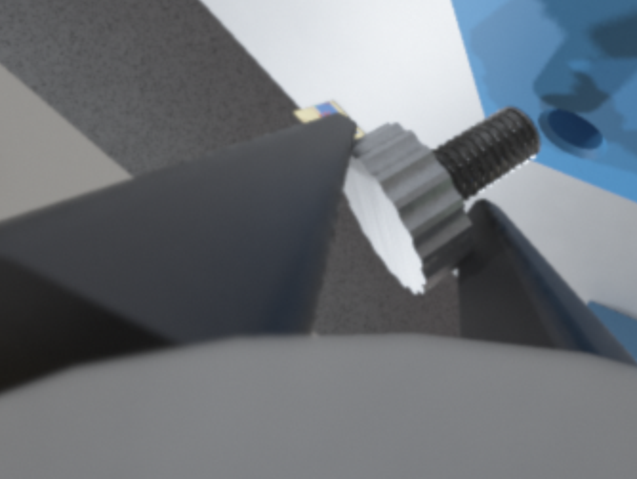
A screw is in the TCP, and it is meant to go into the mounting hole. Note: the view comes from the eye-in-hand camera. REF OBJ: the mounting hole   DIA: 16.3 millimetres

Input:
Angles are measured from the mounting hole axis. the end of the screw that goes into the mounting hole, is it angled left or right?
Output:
right

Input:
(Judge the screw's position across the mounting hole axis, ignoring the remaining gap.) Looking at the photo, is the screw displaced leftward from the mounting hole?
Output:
Yes

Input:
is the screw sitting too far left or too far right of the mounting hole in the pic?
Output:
too far left

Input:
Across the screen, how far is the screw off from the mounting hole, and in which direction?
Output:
11.7 mm to the left

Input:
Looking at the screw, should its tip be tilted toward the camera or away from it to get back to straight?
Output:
toward

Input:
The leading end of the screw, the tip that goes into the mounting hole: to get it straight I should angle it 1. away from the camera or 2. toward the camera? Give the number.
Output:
2

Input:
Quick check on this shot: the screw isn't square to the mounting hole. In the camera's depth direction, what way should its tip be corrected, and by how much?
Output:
Toward the camera, 6°

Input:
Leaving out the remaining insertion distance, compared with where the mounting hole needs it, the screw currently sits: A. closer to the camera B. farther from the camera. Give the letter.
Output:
A
